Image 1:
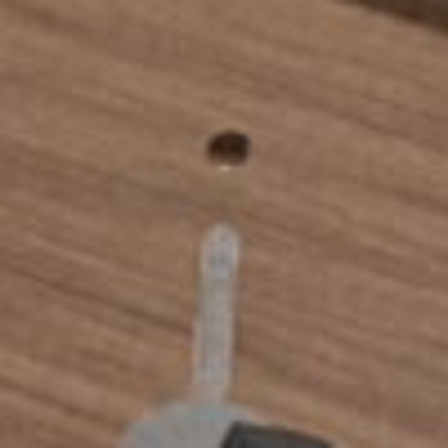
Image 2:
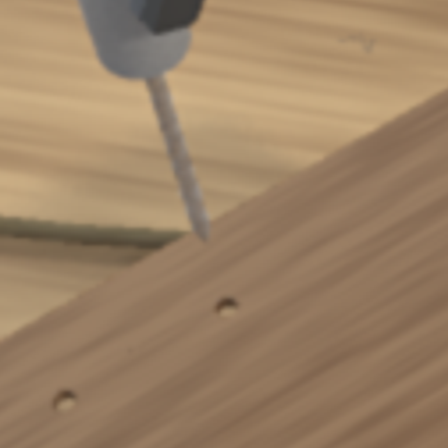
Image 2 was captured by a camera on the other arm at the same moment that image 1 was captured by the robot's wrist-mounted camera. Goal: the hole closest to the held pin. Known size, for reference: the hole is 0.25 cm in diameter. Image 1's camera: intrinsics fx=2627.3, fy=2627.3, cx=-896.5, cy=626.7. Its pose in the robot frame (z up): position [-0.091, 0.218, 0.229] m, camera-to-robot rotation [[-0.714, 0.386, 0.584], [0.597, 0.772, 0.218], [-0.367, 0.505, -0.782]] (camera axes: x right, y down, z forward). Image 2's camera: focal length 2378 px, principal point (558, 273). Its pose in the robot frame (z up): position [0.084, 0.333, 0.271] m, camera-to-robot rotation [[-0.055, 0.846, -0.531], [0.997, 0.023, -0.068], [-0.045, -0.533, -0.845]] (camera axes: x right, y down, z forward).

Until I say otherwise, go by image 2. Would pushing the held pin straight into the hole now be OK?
Yes. It's lined up and straight, so slide it straight in.
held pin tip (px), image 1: (222, 225)
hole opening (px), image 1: (228, 149)
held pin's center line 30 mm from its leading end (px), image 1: (204, 432)
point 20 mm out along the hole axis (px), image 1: (218, 266)
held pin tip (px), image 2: (206, 242)
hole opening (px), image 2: (226, 306)
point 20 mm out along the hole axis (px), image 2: (195, 207)
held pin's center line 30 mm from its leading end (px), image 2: (153, 74)
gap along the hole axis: 13.3 mm
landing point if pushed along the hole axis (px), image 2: (226, 306)
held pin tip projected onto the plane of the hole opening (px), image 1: (229, 150)
